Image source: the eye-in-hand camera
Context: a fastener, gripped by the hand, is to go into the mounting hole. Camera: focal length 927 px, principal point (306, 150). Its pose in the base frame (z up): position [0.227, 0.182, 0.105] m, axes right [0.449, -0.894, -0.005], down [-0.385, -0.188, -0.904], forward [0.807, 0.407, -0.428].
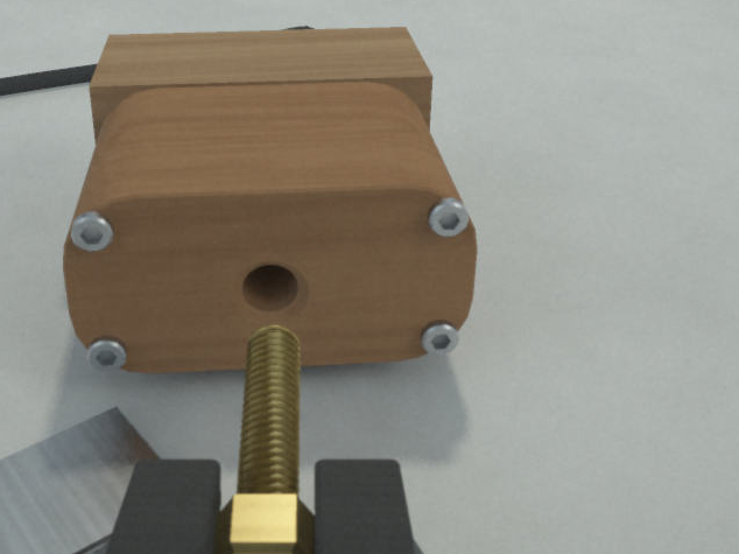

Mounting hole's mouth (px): (270, 294)
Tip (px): (273, 343)
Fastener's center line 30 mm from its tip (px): (266, 521)
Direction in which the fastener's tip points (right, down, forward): [0.00, -0.54, 0.84]
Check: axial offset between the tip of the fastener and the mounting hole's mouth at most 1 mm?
No
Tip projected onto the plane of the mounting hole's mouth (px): (270, 292)
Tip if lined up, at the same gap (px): (273, 345)
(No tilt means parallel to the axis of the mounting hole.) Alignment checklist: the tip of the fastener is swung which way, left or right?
right
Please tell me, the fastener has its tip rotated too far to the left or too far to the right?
Too far to the right.
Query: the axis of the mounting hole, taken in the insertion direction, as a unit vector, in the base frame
[0.86, 0.51, 0.00]
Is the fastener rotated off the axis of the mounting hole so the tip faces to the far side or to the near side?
Near side
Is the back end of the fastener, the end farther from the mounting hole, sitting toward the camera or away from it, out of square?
Away from it
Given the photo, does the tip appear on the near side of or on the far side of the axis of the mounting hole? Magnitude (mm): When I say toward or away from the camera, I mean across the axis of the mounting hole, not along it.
Near side, 0.4 mm
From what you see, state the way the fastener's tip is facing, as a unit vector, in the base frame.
[0.89, 0.44, 0.13]
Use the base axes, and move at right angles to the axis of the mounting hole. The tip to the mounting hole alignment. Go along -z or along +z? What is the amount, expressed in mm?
-z, 0.4 mm
